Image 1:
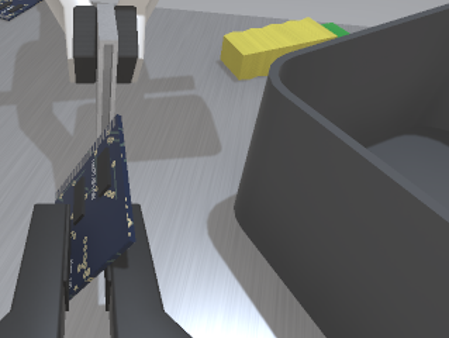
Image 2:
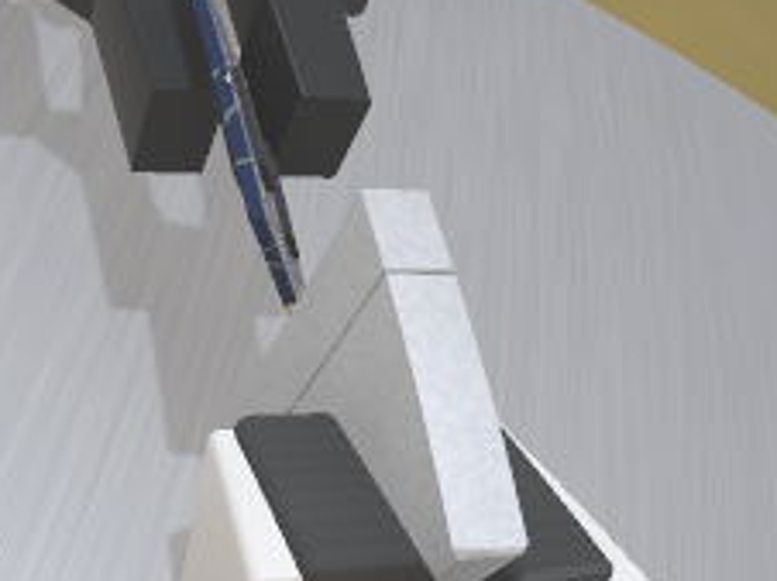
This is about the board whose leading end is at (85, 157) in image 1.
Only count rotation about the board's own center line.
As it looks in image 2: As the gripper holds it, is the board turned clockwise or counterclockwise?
Counterclockwise
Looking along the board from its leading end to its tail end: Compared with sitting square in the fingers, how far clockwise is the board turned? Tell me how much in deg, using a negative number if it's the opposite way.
-29
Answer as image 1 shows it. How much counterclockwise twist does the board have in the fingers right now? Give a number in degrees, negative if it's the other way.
-29
